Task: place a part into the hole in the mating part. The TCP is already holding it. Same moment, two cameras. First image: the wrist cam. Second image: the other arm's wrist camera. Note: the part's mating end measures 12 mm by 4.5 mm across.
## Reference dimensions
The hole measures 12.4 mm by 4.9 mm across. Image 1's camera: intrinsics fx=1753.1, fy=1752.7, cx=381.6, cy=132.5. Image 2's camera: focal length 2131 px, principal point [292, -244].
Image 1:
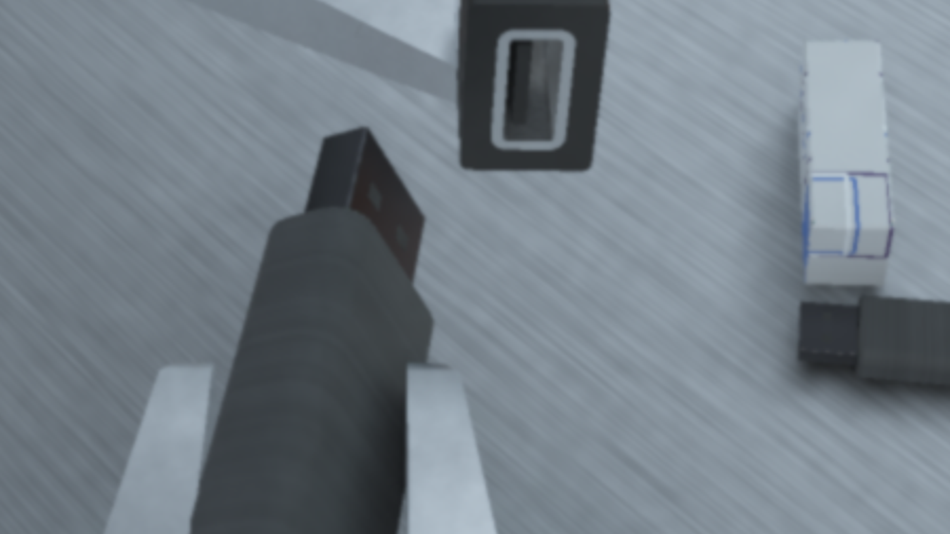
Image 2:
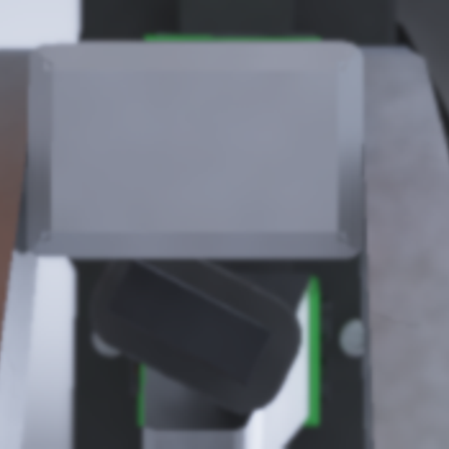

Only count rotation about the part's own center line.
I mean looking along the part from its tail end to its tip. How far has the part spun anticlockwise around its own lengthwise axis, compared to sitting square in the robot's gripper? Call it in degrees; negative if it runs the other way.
26.7
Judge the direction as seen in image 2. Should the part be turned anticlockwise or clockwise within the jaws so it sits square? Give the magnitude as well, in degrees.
26.7 degrees anticlockwise
